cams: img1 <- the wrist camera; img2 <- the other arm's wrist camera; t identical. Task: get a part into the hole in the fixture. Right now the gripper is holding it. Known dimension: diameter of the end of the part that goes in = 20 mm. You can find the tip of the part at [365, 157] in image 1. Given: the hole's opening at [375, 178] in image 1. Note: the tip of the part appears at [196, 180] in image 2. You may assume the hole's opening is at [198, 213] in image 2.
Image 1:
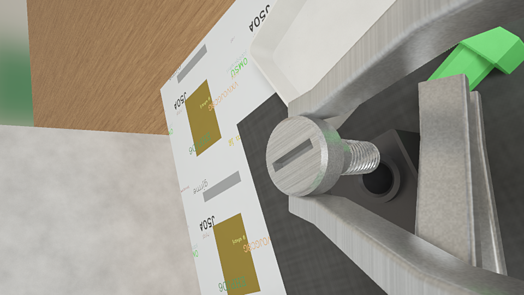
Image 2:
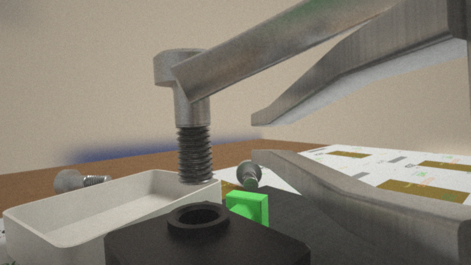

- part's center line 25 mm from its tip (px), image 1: [342, 157]
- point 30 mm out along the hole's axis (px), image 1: [349, 179]
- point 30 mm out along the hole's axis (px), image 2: [195, 155]
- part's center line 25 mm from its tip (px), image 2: [193, 135]
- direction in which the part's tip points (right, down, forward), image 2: [0.04, 1.00, 0.08]
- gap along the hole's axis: 14 mm
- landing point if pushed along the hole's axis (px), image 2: [197, 204]
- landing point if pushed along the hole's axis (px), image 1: [376, 157]

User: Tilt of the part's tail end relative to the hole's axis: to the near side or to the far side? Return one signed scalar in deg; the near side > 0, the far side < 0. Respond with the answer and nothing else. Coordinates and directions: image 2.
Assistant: 0

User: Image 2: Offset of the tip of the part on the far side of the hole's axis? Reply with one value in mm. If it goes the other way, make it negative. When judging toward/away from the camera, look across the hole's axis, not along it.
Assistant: 13

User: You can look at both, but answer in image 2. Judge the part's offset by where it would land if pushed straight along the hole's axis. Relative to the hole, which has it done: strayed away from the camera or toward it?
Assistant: away

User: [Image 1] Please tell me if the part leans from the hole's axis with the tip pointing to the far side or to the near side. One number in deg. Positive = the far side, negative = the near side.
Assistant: 0
